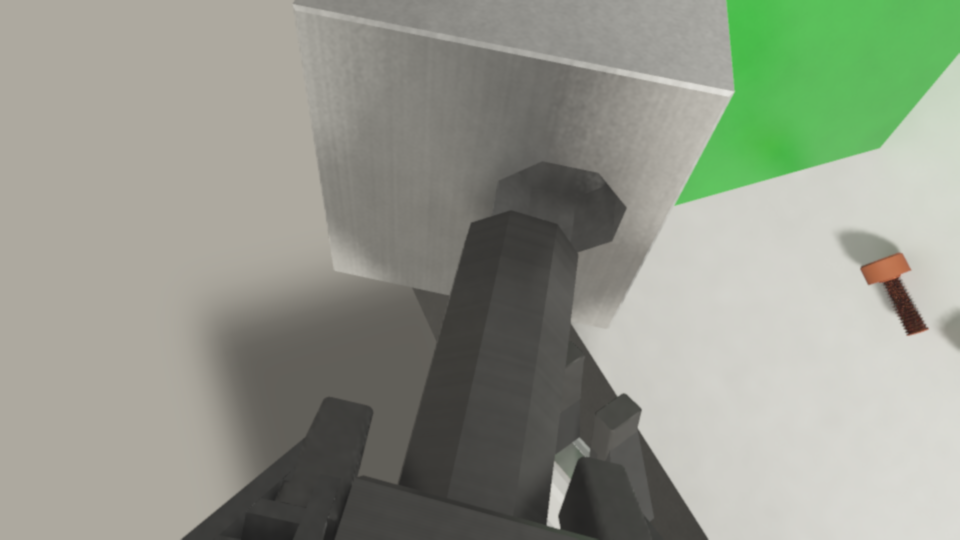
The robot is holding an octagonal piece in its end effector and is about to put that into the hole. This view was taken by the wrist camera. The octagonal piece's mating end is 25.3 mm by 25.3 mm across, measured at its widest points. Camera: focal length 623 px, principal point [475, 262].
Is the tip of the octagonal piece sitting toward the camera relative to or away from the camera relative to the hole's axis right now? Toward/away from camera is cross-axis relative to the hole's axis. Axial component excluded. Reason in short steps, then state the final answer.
Leading end at [519, 250], hole at [556, 212]
Gap along the axis ≈ 7.7 mm
Pushed straight in, it lands at [524, 225]
Its miss has a component of 18.7 px away from the camera
Scale that way ≈ 2.85 px/mm
Offset = 18.7 / 2.85 = 6.6 mm
Final answer: Away
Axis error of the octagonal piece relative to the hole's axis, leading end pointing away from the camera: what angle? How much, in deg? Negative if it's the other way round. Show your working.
If it were straight, the octagonal piece would be seen about 52° from end-on
It's seen about 49° from end-on
Its tail end leans 52 - 49 = 3° toward the camera, so its leading end points away from the camera
Final answer: 3
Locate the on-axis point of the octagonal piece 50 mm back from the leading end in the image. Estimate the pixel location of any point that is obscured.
[478, 456]
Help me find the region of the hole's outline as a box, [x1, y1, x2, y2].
[492, 163, 624, 253]
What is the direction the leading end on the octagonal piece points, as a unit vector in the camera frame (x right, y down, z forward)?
[0.19, -0.75, 0.63]
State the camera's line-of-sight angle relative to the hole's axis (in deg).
48 degrees
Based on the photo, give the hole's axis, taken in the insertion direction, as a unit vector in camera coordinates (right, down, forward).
[0.19, -0.78, 0.59]
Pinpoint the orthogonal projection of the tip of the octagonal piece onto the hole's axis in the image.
[552, 237]
